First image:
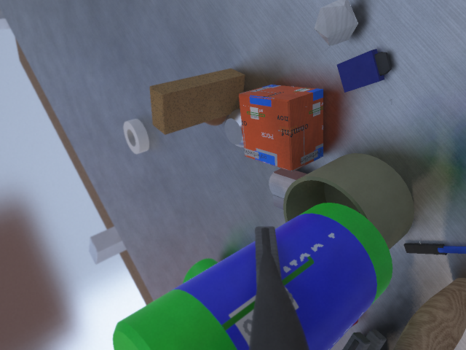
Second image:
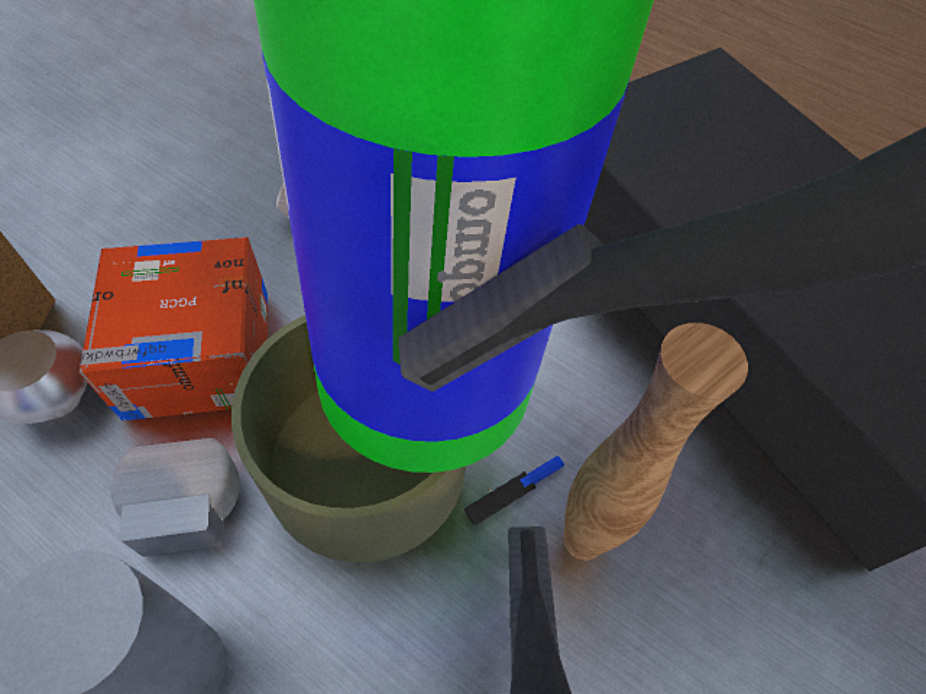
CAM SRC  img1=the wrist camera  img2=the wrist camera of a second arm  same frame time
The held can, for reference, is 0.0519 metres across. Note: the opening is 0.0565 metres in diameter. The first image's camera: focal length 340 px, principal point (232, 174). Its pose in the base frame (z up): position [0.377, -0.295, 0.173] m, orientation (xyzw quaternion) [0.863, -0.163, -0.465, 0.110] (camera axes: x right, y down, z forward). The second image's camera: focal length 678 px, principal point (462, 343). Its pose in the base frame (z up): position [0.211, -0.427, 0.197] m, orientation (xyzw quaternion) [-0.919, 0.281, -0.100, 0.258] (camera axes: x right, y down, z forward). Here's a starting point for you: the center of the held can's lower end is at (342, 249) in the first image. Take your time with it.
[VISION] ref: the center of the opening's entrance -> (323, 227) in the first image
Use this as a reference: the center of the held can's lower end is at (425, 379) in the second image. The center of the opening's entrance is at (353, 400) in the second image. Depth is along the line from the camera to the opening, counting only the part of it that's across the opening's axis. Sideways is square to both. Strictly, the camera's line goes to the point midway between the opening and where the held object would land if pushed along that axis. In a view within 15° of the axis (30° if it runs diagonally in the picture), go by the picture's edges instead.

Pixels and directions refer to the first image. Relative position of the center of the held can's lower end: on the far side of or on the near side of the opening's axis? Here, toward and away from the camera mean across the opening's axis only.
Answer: near side
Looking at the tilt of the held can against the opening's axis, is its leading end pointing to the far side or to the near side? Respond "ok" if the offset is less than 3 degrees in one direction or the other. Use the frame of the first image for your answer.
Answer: far side
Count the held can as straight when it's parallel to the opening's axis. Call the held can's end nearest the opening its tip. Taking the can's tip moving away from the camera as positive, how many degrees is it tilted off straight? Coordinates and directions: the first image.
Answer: 5°
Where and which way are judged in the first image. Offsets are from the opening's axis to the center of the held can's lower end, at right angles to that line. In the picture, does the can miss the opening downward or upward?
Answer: It misses downward in the picture.
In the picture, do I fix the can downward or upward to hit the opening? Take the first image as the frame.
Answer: Fix it upward in the picture.
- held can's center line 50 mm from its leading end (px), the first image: (278, 300)
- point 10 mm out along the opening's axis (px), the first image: (312, 235)
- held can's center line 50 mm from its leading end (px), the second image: (435, 235)
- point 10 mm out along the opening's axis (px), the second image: (349, 381)
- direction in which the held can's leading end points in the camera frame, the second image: [-0.08, 0.59, 0.80]
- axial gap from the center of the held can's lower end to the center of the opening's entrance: 0.009 m
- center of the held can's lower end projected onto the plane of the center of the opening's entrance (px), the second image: (425, 396)
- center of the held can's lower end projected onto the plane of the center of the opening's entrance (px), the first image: (352, 241)
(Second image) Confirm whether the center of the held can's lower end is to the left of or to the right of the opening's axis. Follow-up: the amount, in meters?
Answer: right, 0.018 m
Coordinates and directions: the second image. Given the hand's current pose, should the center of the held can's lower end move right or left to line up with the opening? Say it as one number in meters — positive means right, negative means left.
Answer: -0.018
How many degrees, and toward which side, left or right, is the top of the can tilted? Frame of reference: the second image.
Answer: 3 degrees, right
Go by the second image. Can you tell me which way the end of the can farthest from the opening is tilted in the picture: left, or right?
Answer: Right
